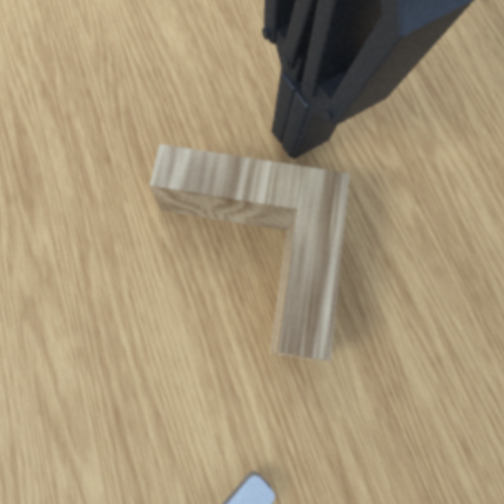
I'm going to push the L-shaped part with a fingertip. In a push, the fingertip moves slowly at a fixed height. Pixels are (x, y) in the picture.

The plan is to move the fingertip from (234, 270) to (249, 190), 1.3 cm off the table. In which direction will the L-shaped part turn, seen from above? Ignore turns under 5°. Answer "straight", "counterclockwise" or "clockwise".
clockwise
